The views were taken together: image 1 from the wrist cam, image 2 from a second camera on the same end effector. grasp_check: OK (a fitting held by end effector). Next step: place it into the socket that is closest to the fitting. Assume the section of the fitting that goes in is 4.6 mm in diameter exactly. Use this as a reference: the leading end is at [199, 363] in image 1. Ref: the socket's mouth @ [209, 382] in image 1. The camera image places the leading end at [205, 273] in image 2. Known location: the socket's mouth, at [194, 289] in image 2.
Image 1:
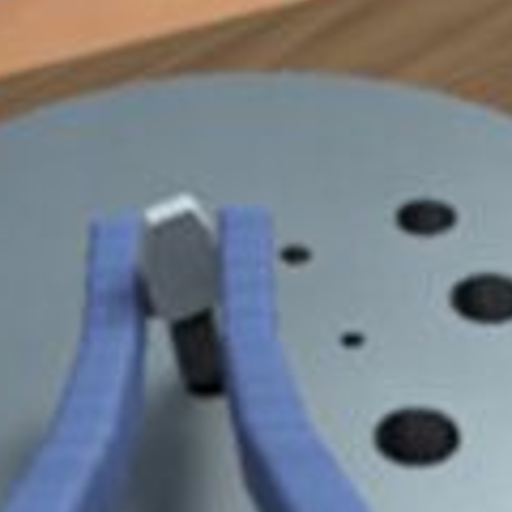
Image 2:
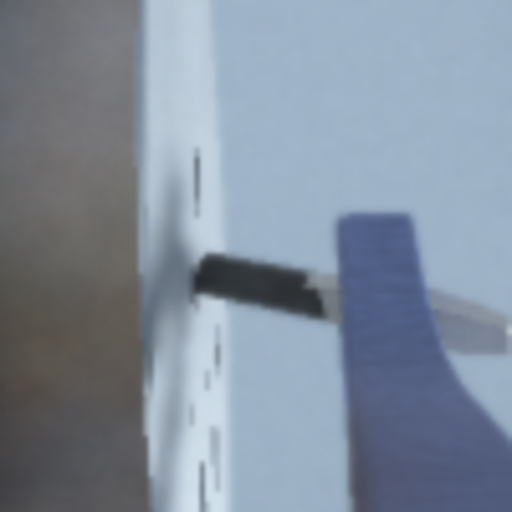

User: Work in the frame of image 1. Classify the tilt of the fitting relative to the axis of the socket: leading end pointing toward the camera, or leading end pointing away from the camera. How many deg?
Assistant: away, 26°
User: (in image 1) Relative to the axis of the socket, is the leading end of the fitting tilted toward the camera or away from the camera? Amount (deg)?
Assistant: away, 26°
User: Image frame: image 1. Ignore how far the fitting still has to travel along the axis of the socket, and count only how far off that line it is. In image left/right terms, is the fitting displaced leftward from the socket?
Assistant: Yes
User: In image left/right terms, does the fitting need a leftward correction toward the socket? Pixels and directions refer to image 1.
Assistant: No
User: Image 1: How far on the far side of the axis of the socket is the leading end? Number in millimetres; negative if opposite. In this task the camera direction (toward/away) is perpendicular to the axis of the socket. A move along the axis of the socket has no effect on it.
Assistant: 1.8
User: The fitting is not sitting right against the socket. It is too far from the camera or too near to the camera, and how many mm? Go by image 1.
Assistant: Too far from the camera, by 1.8 mm.
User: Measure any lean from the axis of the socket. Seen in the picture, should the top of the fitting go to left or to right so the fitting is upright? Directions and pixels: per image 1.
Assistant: right
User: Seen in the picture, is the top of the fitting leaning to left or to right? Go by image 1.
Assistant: left
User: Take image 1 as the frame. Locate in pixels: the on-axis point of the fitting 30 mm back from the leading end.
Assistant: [170, 221]
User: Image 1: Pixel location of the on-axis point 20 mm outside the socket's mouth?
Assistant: [191, 217]
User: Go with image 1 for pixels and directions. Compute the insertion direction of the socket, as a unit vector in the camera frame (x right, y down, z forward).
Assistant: [0.08, 0.75, 0.65]
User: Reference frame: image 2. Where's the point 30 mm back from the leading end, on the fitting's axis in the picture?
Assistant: [491, 332]
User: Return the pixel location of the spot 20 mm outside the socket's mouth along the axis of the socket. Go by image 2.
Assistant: [393, 282]
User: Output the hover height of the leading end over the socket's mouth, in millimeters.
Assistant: 1.1 mm
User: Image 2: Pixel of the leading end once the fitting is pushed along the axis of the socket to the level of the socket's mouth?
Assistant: [194, 273]
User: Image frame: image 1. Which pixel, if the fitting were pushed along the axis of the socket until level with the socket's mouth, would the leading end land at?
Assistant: [200, 371]
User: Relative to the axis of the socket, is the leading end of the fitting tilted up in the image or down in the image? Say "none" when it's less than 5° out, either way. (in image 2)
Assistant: up
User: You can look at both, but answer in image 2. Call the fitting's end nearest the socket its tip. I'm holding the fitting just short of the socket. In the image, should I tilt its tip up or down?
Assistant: Down
